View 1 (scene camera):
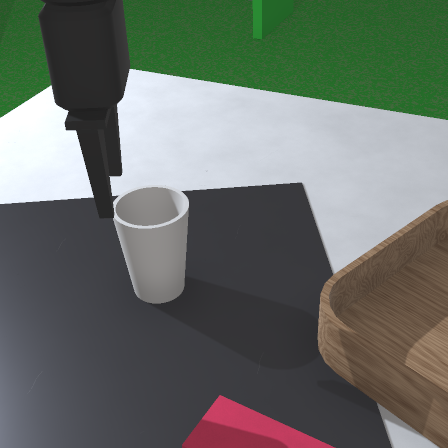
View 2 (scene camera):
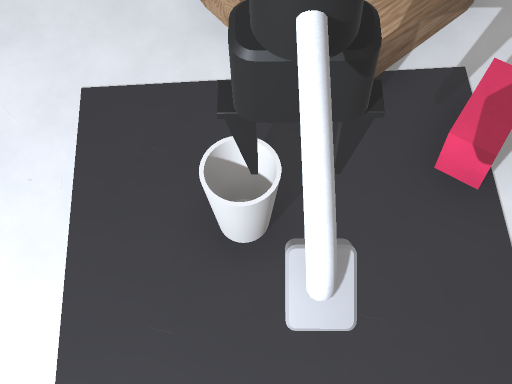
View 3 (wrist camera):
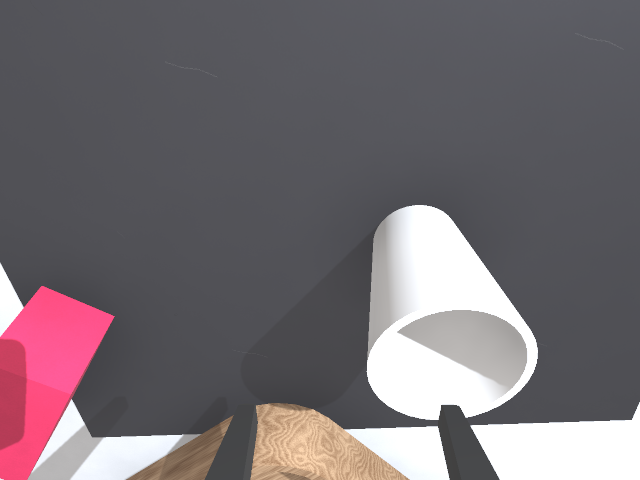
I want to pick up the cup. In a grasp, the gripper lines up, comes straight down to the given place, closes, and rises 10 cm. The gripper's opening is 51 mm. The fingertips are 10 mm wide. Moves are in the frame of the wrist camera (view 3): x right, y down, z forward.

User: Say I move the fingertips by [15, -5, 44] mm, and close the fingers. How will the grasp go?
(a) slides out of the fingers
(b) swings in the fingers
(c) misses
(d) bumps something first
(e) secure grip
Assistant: e

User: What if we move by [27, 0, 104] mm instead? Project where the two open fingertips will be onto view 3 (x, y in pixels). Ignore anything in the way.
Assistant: [339, 337] and [442, 337]

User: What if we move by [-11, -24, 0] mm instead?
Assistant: [215, 327] and [398, 327]
